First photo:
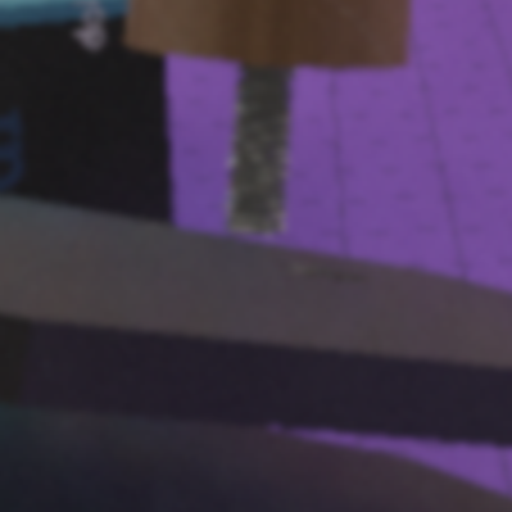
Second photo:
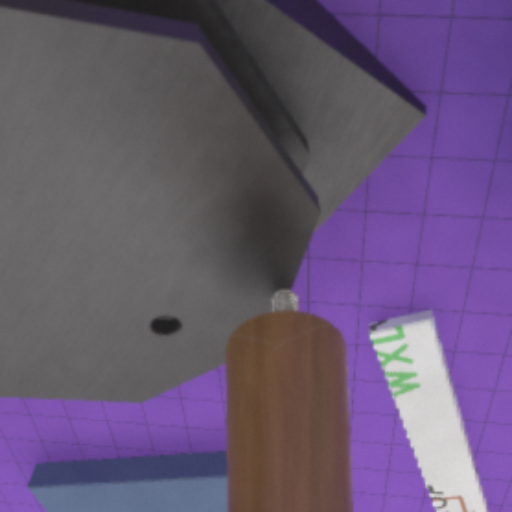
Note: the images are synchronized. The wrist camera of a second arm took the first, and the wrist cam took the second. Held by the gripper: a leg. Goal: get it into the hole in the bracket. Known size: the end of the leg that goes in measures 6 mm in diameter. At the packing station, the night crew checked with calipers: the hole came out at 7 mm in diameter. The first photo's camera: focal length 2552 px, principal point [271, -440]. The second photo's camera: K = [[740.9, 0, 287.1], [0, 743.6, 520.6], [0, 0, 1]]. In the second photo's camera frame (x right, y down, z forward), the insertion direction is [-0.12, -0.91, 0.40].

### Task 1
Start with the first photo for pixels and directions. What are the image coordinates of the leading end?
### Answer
[253, 230]
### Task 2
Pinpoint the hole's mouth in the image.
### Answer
[324, 272]
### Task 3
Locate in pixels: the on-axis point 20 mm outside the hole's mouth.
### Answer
[359, 26]
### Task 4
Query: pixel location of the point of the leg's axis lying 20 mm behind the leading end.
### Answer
[270, 12]
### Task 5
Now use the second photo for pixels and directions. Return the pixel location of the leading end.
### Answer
[284, 298]
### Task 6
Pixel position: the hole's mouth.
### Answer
[165, 326]
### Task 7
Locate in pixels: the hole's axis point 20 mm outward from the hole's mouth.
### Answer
[171, 397]
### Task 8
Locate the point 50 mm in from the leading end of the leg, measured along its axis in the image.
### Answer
[289, 486]
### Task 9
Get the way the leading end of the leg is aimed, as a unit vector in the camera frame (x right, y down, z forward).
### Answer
[-0.02, -0.88, 0.47]
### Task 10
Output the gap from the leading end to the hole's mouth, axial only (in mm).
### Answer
0.9 mm
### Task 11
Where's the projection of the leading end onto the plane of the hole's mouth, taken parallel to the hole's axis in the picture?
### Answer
[284, 295]
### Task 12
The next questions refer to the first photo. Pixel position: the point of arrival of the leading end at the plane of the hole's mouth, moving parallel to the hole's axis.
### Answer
[252, 240]
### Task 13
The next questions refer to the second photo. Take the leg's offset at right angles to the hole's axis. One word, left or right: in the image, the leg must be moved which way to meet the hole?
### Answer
left
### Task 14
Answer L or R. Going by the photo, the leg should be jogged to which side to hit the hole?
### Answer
L
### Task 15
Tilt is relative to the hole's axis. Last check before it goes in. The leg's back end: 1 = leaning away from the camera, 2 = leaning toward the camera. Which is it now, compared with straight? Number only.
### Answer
2
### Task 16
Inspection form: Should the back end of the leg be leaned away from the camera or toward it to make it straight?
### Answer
The back end should be leaned 4° away from the camera.
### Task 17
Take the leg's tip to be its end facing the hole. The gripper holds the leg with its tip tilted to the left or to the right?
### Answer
The tip is tilted to the right.
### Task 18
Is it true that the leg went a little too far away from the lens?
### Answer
No
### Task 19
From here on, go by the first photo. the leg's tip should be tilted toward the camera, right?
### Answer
yes
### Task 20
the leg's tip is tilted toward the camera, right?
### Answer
no
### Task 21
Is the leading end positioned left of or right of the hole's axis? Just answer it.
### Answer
left
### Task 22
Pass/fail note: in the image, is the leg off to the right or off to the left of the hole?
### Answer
Off to the left
